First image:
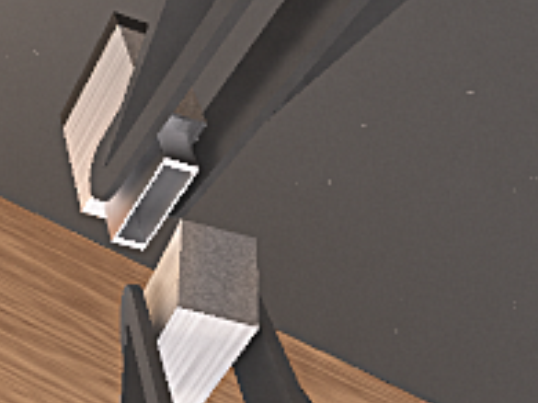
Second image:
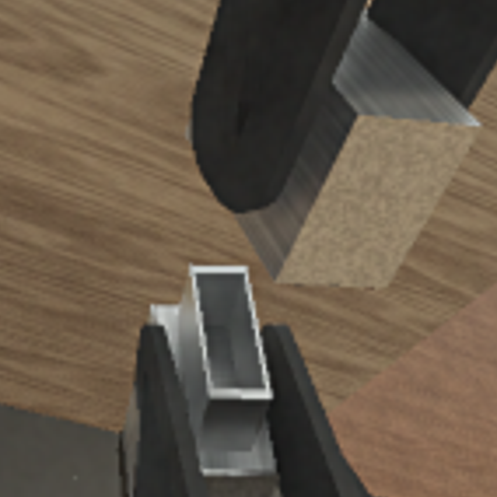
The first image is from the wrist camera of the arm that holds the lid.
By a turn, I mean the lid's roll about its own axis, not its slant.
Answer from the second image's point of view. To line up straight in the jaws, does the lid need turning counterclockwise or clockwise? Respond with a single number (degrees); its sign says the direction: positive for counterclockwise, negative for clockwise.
+10
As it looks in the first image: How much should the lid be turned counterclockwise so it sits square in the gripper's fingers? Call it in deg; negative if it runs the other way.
+10
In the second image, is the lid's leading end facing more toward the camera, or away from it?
away
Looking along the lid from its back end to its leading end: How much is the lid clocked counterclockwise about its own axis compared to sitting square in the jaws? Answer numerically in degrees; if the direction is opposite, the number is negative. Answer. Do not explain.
-10
